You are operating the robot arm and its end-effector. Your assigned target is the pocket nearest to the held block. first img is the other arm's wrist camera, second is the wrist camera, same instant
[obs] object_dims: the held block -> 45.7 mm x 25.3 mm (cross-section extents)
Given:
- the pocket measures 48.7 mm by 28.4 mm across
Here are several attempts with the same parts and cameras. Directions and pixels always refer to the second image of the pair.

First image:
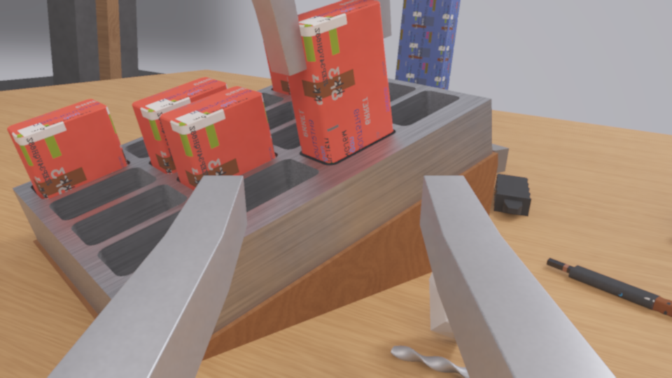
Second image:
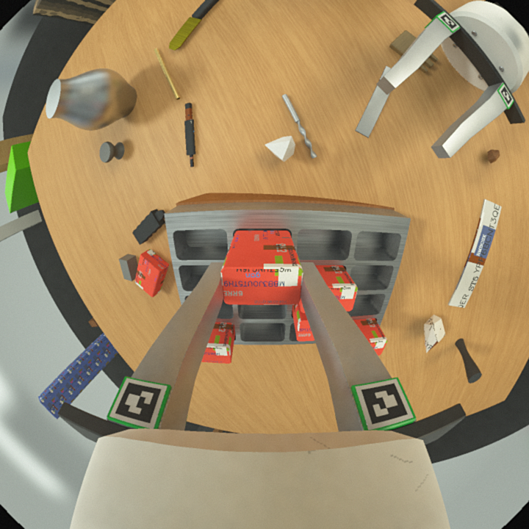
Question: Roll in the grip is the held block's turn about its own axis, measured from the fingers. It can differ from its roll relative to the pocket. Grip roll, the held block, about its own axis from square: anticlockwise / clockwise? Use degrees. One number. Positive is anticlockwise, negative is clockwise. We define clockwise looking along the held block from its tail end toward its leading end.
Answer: 0

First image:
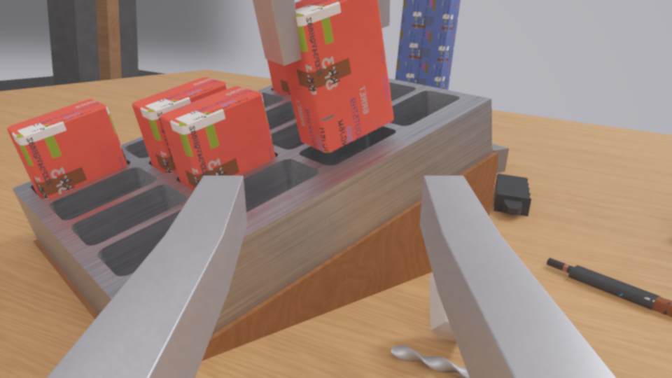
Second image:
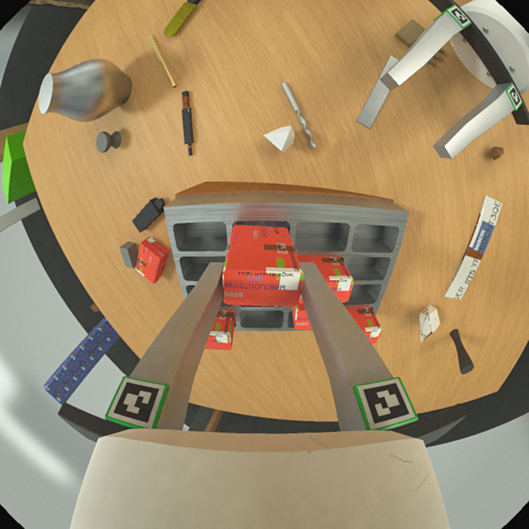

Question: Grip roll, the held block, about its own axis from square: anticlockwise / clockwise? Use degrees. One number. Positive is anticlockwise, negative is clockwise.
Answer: -4
